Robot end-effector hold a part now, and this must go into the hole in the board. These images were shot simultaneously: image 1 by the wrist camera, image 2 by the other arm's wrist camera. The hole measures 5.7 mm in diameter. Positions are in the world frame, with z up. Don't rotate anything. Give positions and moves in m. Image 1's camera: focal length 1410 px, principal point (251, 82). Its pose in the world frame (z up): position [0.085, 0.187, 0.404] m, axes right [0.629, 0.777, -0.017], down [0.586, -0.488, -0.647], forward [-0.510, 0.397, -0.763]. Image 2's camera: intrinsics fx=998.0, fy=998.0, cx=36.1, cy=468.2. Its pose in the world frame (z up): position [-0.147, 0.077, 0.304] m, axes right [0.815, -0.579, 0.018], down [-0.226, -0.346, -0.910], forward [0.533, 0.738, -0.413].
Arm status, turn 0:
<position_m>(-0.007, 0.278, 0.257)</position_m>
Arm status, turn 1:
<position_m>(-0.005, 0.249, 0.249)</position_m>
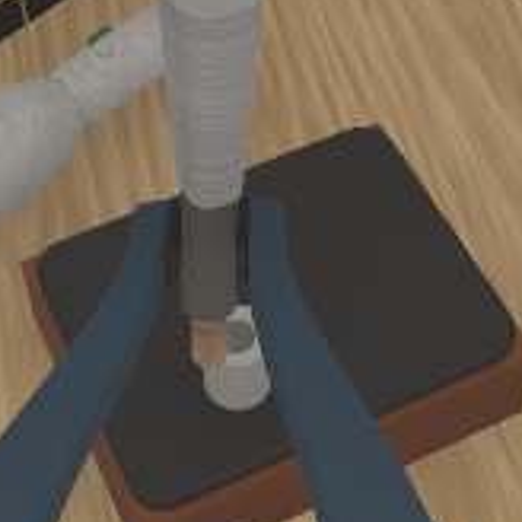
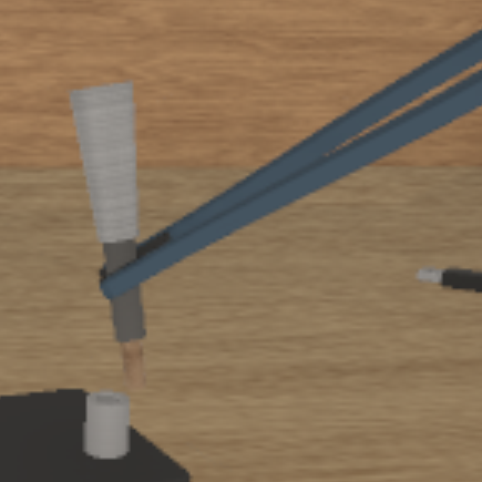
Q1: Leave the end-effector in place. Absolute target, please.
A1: (-0.005, 0.249, 0.249)
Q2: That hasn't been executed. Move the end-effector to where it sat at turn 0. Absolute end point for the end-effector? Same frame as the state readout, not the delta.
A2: (-0.007, 0.278, 0.257)
